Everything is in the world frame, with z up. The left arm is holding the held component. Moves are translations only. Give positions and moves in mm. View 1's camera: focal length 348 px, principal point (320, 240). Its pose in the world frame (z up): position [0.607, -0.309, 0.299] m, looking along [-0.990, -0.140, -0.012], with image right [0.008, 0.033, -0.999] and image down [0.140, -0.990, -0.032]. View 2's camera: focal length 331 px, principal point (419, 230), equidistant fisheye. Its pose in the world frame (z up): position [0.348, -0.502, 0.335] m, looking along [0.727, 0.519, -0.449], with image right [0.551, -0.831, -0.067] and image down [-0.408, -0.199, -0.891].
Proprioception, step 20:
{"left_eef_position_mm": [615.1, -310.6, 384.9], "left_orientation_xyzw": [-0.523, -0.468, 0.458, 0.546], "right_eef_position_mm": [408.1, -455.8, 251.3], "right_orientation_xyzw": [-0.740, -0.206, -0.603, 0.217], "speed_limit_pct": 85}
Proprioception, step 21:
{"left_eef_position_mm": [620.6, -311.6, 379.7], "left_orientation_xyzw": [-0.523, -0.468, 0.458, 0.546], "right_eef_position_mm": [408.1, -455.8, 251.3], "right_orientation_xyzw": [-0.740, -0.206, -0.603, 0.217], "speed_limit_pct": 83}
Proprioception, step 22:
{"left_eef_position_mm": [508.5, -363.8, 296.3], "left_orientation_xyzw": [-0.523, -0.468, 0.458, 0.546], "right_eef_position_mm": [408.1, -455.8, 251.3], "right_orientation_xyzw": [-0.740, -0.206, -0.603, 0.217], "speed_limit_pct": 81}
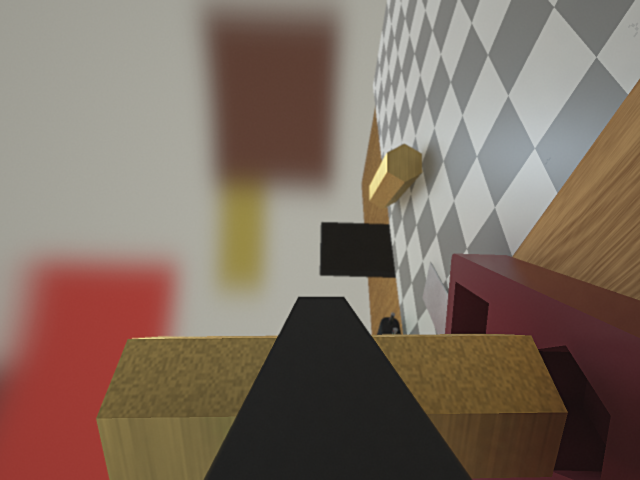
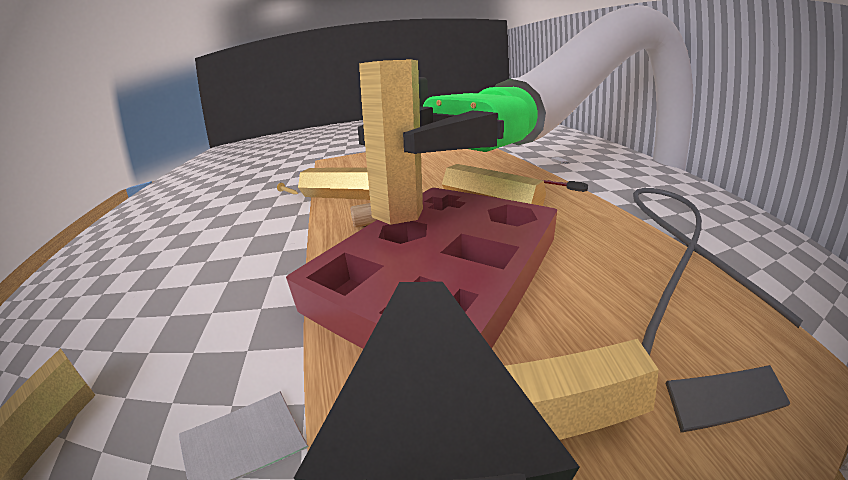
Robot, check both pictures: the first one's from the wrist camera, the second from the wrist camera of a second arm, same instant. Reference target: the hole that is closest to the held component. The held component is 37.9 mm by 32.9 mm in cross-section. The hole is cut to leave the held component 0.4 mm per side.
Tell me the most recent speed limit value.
81%
